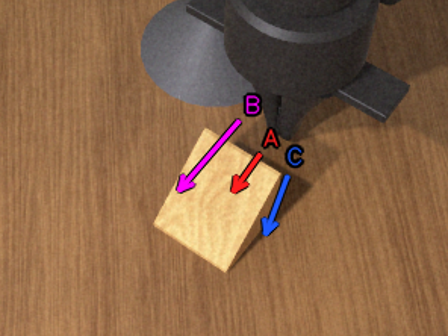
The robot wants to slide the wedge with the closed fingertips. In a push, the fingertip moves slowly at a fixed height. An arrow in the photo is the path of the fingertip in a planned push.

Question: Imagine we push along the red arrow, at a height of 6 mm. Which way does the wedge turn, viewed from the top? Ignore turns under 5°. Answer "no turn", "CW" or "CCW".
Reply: no turn
